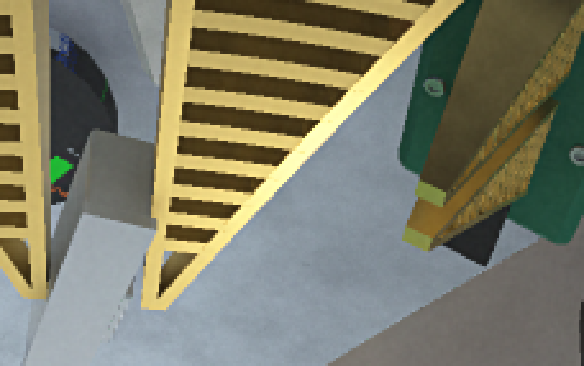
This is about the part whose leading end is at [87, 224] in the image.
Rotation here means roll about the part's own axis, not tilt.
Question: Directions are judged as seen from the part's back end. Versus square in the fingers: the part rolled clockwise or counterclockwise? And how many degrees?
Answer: clockwise, 13 degrees

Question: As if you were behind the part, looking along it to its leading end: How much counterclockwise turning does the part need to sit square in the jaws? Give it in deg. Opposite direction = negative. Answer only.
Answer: +13

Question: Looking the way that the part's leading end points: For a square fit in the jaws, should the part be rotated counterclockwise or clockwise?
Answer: counterclockwise

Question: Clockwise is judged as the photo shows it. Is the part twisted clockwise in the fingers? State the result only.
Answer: yes
